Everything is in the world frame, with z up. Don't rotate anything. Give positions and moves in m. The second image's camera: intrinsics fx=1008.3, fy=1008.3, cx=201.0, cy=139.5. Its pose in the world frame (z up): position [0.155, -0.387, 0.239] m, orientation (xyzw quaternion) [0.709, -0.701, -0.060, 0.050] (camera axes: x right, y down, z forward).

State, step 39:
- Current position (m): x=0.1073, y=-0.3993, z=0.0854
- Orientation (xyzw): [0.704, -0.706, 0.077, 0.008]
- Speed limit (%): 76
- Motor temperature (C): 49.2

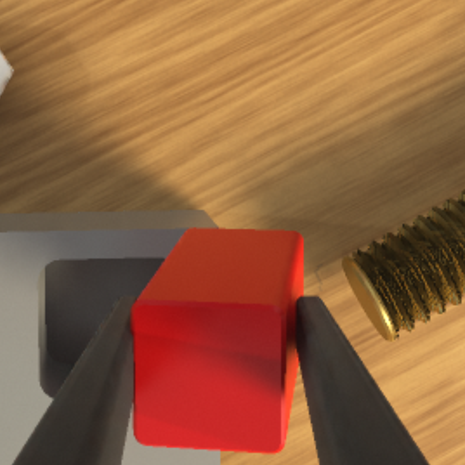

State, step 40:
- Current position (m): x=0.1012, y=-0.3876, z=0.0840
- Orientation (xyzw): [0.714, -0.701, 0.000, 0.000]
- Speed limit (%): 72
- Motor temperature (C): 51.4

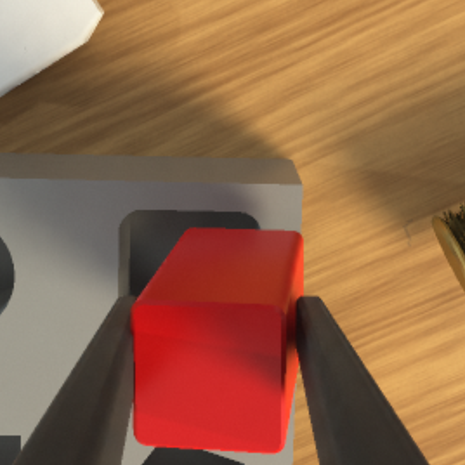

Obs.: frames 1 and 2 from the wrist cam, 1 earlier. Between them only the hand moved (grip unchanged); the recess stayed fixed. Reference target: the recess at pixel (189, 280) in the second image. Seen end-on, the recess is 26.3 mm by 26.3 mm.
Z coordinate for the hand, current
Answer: 0.0840
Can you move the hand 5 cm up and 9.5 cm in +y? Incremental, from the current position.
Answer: x=0.0000, y=0.0950, z=0.0500
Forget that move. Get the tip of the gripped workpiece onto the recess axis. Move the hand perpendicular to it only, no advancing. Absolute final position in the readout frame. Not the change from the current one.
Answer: x=0.1009, y=-0.3777, z=0.0840
